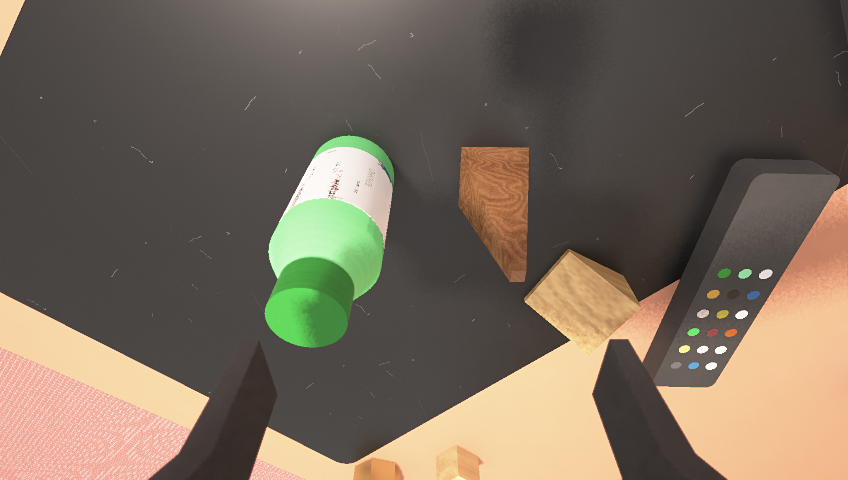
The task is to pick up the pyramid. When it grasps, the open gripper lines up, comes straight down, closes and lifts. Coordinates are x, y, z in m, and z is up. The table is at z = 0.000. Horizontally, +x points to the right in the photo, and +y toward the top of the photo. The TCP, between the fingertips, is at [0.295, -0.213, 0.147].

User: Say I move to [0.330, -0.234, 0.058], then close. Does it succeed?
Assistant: Yes.
